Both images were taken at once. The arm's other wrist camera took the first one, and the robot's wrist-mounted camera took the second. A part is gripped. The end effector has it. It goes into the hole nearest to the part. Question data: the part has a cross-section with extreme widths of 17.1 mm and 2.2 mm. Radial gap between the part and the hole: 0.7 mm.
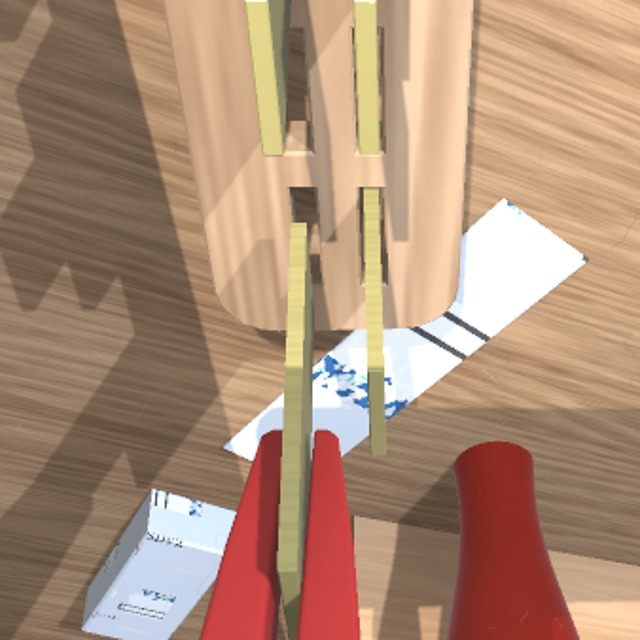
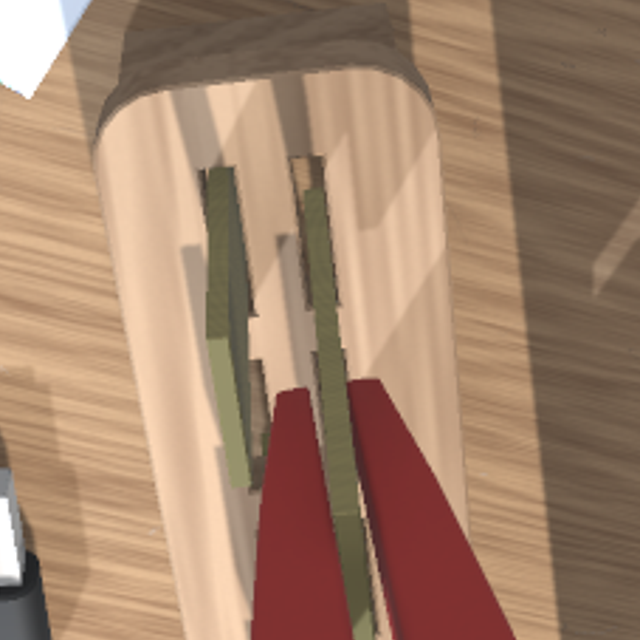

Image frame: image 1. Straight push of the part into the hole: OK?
Yes. It's lined up and straight, so guide it straight in.
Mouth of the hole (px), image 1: (306, 239)
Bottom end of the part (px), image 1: (303, 268)
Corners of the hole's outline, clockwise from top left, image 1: (289, 189), (314, 189), (322, 285), (298, 286)
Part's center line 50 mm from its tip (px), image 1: (294, 553)
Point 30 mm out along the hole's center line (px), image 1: (302, 389)
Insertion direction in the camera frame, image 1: [-0.07, -0.79, 0.61]
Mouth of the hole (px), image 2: (315, 234)
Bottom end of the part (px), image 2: (321, 258)
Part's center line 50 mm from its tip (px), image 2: (350, 537)
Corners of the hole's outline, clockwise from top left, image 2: (289, 160), (322, 156), (339, 304), (308, 308)
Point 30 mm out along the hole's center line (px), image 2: (329, 376)
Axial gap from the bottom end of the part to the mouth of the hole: 6 mm
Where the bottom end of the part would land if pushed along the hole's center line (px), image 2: (318, 233)
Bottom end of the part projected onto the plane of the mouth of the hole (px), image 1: (303, 240)
